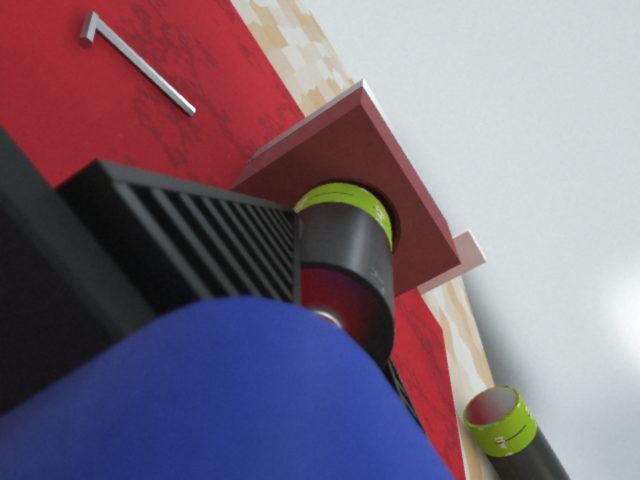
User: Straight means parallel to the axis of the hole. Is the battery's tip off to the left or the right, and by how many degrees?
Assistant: The right, 2°
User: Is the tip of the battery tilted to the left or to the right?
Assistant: The tip is tilted to the right.
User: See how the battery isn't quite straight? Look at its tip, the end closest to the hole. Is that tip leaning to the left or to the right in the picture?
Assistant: Right
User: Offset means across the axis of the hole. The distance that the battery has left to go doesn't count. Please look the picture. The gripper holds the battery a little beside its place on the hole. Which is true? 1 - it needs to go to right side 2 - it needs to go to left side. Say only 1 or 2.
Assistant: 1
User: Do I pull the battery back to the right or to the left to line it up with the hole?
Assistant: right
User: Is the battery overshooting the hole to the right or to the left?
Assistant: left
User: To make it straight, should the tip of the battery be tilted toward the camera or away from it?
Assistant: The tip should be tilted 3° toward the camera.
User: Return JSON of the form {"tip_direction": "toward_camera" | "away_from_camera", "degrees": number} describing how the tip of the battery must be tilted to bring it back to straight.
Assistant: {"tip_direction": "toward_camera", "degrees": 3}
